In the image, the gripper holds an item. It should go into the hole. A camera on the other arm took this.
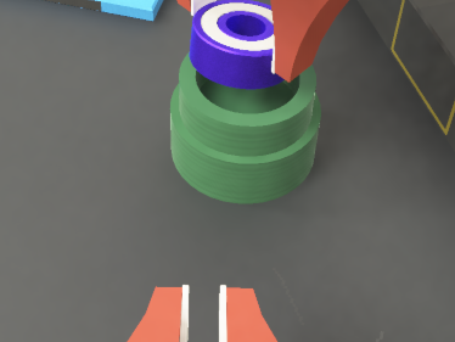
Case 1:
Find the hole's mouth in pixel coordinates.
x=247, y=76
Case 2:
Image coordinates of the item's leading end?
x=241, y=58
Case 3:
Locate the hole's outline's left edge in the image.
x=195, y=73
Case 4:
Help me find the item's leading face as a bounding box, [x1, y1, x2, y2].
[189, 31, 292, 89]
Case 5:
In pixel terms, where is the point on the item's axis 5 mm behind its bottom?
x=244, y=38
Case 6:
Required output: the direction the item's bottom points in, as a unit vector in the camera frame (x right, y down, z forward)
[-0.13, 0.76, 0.64]
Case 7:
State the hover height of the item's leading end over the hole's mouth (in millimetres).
4 mm
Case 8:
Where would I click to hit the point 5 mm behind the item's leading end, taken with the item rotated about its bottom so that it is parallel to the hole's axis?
x=242, y=40
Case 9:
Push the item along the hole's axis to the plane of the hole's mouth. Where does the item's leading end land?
x=240, y=72
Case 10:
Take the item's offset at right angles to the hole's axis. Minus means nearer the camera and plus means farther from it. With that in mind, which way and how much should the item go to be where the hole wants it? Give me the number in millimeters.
-1 mm
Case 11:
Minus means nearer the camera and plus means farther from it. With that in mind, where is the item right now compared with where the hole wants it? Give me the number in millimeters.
+1 mm
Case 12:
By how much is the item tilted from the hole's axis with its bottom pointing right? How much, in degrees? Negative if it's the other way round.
-4
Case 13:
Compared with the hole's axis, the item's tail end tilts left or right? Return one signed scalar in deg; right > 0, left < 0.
4
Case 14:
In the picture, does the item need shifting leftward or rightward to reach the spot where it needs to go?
It needs shifting rightward.
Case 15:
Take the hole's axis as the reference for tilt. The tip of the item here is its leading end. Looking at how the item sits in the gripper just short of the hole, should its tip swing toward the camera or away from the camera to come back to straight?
Its tip should swing 9° away from the camera.
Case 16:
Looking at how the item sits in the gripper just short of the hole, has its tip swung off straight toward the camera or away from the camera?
Its tip has swung 9° toward the camera.
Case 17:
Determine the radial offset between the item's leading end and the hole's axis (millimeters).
2 mm
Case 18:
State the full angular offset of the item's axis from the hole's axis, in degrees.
10 deg
